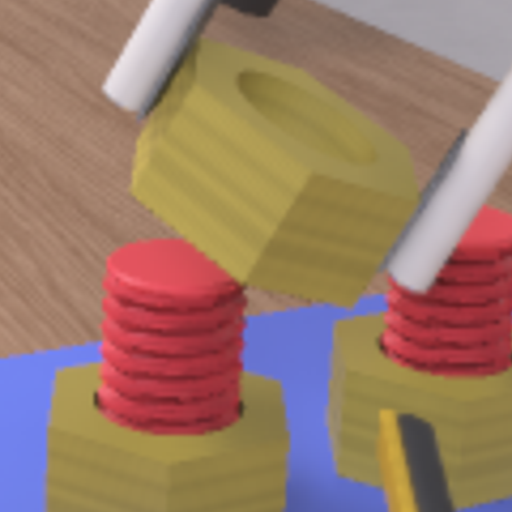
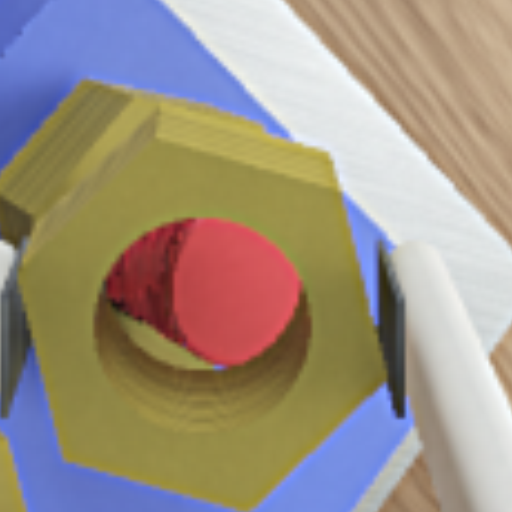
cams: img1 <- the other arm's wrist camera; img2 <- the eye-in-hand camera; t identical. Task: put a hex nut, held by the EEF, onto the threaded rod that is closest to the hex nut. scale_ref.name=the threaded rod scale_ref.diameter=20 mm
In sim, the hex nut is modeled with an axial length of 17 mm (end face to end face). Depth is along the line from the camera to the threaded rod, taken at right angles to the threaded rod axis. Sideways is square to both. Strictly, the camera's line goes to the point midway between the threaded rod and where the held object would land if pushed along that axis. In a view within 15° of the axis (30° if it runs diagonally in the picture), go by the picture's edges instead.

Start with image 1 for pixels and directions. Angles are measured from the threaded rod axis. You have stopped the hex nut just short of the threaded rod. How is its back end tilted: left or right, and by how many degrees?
Right, 26°

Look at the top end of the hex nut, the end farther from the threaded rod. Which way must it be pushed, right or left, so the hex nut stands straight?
Left

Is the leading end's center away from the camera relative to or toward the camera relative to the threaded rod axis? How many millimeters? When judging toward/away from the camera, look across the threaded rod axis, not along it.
toward, 6.0 mm

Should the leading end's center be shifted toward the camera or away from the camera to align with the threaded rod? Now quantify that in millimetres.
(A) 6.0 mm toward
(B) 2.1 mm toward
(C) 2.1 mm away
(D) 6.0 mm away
D

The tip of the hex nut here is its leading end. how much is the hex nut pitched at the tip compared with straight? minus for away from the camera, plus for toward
-5°

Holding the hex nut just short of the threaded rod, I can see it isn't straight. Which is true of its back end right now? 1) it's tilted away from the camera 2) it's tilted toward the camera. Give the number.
2
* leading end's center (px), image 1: x=241, y=223
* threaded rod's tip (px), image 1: x=177, y=262
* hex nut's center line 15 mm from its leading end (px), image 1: x=298, y=129
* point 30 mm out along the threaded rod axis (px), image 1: x=190, y=45
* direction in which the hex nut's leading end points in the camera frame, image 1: [-0.48, 0.83, 0.29]
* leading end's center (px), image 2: x=203, y=272
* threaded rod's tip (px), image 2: x=245, y=281
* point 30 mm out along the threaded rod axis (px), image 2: x=388, y=360
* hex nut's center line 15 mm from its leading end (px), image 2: x=202, y=319
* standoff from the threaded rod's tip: 8.1 mm
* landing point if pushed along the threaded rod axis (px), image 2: x=171, y=254
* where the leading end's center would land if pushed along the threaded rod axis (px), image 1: x=237, y=282
